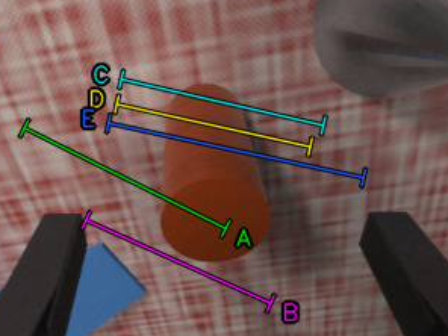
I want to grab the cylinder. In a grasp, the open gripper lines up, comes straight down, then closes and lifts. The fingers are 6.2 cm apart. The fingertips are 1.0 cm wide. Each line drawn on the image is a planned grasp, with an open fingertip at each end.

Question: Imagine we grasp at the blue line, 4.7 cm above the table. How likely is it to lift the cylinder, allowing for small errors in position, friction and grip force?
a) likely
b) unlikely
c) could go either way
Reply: b
